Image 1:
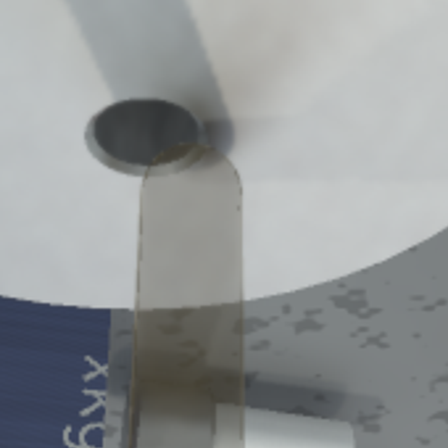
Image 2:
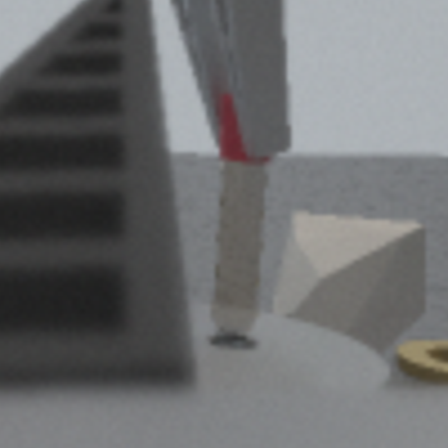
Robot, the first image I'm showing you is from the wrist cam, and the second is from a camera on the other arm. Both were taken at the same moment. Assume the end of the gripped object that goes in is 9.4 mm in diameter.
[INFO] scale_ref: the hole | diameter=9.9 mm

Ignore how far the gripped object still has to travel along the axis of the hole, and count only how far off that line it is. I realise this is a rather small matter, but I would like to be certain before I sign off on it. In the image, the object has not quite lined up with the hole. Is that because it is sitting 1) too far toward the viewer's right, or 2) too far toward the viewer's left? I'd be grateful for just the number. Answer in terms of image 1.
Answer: 1
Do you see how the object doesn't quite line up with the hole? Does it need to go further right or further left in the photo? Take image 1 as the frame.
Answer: It needs to go further left.
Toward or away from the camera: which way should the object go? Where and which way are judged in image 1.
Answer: Toward the camera
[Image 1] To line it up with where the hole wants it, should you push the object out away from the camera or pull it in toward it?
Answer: Pull in
